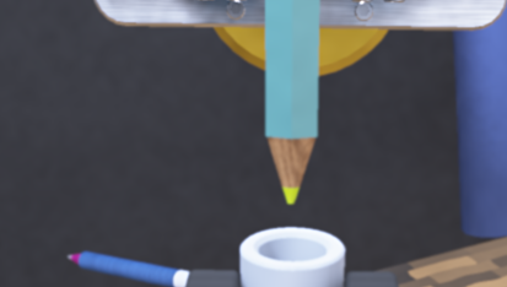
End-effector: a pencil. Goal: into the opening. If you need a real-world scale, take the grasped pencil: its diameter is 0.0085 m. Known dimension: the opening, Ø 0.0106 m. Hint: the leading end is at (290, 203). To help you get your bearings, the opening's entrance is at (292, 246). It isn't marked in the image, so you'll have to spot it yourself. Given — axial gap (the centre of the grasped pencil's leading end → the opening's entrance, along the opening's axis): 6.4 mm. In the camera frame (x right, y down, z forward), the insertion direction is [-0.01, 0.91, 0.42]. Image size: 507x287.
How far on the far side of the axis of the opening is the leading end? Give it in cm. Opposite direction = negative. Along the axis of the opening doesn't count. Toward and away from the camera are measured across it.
+0.15

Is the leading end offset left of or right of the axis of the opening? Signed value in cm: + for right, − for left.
-0.03

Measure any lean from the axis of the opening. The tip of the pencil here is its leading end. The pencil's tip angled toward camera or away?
toward

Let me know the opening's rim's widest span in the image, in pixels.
70 px

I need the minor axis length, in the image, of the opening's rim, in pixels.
27 px

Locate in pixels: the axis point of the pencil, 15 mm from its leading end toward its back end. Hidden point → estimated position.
(291, 101)

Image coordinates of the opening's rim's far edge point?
(292, 233)

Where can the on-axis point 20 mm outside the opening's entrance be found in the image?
(293, 115)

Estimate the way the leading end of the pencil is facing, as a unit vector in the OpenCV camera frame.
[-0.01, 0.95, 0.32]

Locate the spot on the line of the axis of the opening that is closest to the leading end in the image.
(293, 206)

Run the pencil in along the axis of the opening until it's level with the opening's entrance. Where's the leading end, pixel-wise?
(290, 242)

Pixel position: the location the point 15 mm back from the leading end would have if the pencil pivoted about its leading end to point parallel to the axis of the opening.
(291, 103)

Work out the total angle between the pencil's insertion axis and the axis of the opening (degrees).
6 degrees
